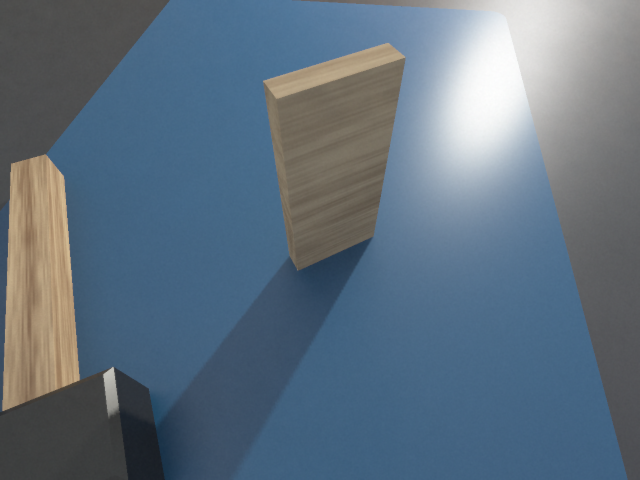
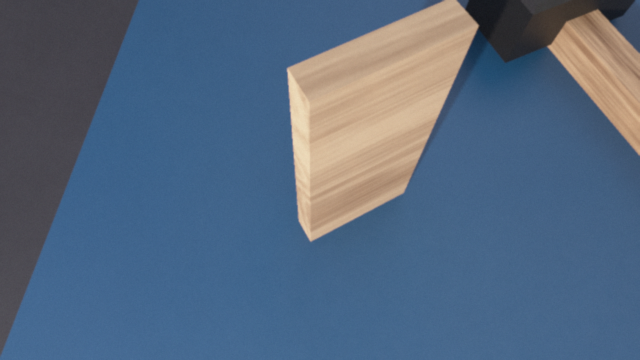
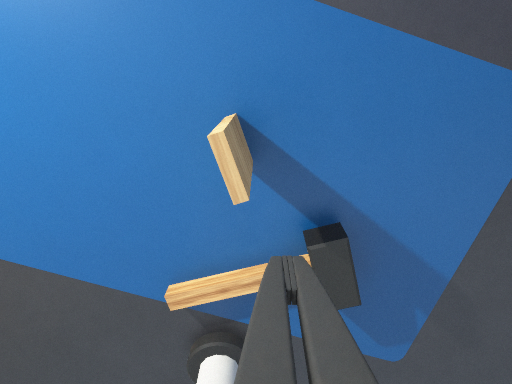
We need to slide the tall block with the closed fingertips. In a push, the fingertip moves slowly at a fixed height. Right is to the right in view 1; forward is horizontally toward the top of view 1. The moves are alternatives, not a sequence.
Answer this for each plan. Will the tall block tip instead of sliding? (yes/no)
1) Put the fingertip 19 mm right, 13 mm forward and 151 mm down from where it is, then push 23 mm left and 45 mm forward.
yes
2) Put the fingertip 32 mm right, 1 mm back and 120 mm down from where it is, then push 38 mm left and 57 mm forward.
yes
